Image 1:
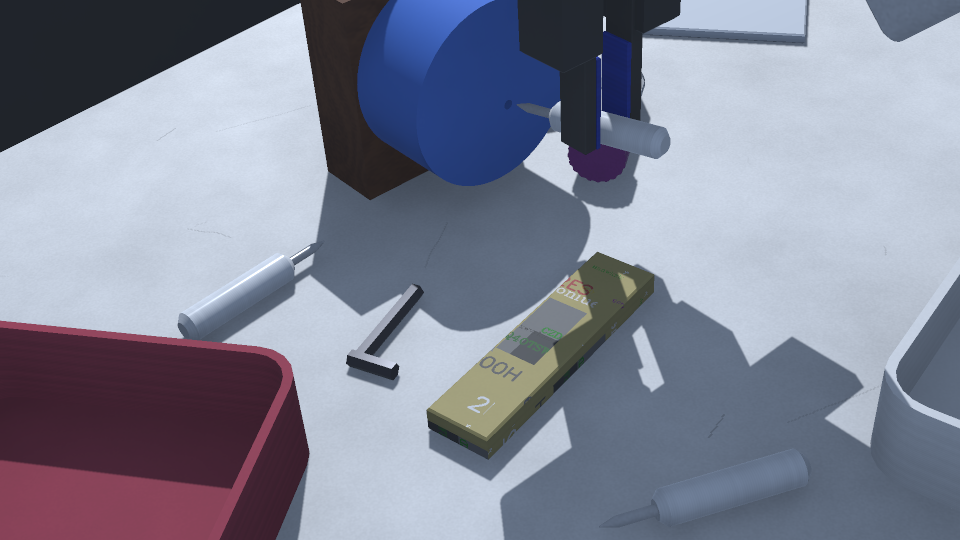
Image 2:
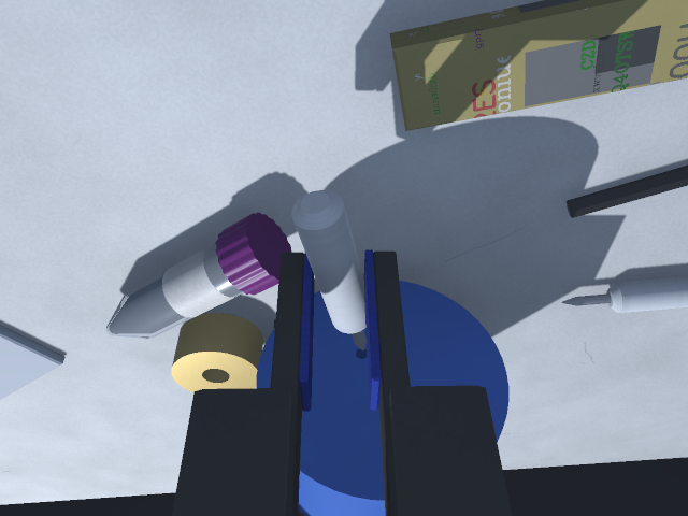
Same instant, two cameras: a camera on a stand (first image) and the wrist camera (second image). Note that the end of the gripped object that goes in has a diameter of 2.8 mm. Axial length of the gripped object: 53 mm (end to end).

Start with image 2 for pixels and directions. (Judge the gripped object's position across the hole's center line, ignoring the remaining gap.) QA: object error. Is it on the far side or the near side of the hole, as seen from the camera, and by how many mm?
Near side, 1.8 mm
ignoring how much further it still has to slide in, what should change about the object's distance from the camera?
make it farther
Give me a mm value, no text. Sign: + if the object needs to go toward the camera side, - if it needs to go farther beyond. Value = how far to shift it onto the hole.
-1.8
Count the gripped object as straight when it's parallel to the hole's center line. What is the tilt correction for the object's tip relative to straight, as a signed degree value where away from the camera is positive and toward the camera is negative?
-6°
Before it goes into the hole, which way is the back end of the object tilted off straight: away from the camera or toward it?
The back end is tilted 6° toward the camera.
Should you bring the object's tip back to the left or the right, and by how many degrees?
The left, 10°
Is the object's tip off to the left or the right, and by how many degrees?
The right, 10°
